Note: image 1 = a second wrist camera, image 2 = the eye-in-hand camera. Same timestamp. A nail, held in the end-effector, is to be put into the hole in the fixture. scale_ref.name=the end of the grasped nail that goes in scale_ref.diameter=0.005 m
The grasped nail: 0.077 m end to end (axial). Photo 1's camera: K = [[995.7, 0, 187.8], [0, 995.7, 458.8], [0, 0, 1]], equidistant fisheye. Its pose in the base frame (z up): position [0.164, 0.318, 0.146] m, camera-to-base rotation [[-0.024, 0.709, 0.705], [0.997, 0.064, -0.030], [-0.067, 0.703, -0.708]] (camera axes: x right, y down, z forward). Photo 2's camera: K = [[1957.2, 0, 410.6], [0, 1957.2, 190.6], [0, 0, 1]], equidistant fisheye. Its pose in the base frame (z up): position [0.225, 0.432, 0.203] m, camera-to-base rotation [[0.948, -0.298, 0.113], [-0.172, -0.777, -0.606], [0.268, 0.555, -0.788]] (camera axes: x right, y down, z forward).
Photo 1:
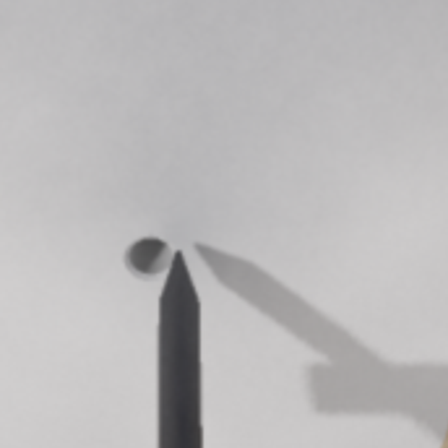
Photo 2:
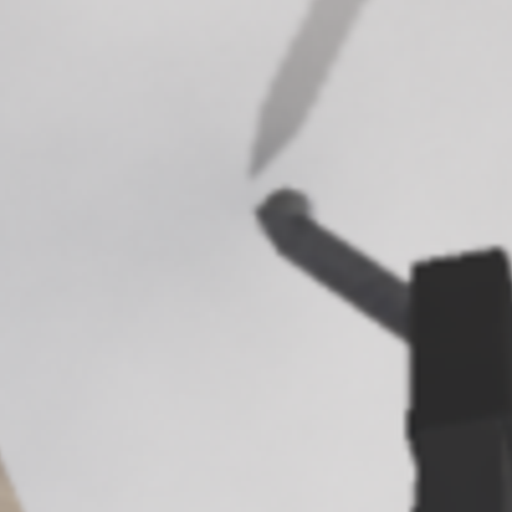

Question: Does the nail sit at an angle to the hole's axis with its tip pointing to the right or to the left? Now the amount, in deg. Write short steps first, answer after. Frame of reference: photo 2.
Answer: Tip at (255, 209)
20 mm back along its center line: (363, 283)
If it were straight, that would be at (295, 316)
The difference has a component of 75.6 px to the right
At about 10.51 px/mm, that's 75.6 / 10.51 = 7.2 mm
Its rear end leans asin(7.2 / 20) = 21° that way, so its tip points to the left
=> Left, 21°

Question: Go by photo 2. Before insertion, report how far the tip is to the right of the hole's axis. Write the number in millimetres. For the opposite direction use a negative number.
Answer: -2.8

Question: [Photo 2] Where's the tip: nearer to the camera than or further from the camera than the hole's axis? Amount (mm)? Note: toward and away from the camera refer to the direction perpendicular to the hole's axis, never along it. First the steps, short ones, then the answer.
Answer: Photo 2: tip at (255, 209), hole at (286, 214)
Photo 1: tip at (178, 251), hole at (151, 259)
Let g be the gap along the axis, d the offset away from photo 2's camera, and s the offset to the right in photo 2
s ≈ -2.8 mm
In photo 2 it looks -1.6 mm out along the axis: 0.55 g + 0.84 d + 0.01 s = -1.6
In photo 1 it looks 3.4 mm across the axis (right is positive): -0.99 d + 0.11 s = 3.4
Solving: g = 2.9 mm, d = -3.7 mm
=> Nearer, 3.7 mm
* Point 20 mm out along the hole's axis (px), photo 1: (147, 356)
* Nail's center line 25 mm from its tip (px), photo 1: (180, 431)
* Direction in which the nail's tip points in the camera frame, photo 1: [-0.01, -0.91, 0.41]
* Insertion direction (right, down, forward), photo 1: [-0.01, -0.71, 0.71]
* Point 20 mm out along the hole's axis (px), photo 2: (327, 318)
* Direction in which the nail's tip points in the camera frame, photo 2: [-0.58, -0.34, 0.74]
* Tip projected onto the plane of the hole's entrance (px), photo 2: (250, 196)
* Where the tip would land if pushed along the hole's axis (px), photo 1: (178, 239)

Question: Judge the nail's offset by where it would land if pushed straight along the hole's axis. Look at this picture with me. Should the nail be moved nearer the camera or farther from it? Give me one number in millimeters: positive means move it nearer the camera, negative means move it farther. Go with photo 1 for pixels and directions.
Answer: -3.1 mm

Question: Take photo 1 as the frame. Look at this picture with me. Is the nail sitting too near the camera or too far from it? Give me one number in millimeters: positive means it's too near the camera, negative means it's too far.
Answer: +3.1 mm

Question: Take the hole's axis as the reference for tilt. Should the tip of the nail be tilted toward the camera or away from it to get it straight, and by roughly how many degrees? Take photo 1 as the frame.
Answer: Away from the camera, 21°

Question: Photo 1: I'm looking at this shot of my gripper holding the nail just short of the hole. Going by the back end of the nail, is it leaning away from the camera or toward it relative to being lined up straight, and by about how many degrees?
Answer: Away from the camera, 21°
